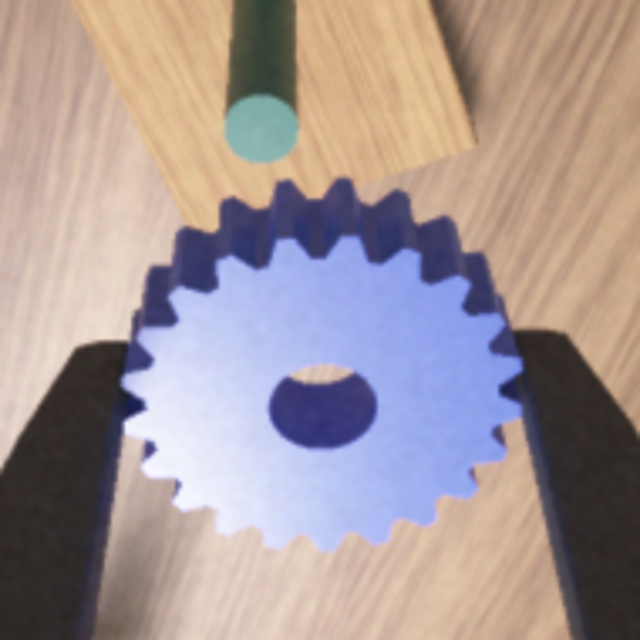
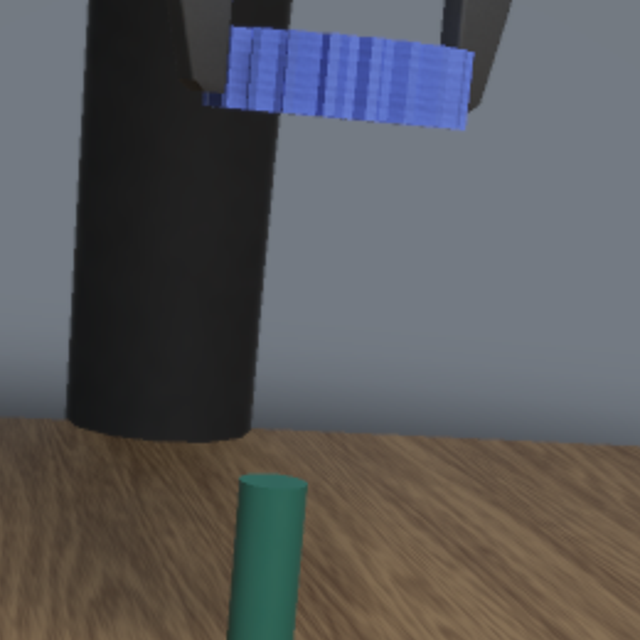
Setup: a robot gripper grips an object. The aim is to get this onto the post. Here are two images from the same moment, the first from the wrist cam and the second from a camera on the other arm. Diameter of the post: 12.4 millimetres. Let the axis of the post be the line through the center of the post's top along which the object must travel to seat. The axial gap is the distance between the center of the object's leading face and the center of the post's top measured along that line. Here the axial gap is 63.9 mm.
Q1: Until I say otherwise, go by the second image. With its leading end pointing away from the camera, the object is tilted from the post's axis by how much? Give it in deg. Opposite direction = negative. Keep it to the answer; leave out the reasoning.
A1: -1
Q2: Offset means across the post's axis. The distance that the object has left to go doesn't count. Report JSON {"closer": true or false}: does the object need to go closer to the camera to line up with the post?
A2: {"closer": true}
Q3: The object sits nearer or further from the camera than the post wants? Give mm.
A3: Further, 7.0 mm.
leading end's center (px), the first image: (319, 342)
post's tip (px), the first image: (261, 130)
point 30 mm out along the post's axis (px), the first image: (259, 225)
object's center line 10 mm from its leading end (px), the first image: (322, 392)
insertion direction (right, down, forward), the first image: [-0.02, -0.61, 0.80]
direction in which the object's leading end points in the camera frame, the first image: [-0.03, -0.60, 0.80]
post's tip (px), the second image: (273, 481)
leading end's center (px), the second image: (333, 117)
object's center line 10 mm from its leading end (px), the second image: (339, 58)
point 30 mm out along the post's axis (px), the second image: (287, 314)
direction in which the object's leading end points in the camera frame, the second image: [-0.09, 0.97, 0.24]
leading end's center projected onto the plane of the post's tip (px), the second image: (301, 475)
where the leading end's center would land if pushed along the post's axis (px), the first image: (309, 109)
